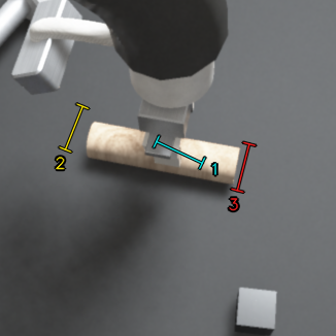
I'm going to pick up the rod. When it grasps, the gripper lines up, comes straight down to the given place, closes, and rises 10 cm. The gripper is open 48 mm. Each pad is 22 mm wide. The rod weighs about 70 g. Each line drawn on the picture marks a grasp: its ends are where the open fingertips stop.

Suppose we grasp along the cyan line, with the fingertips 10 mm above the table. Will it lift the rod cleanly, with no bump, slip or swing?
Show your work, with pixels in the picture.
Open fingertips: [156, 141] and [202, 163]
Way in: a finger hits the rod at [202, 152].
Answer: No
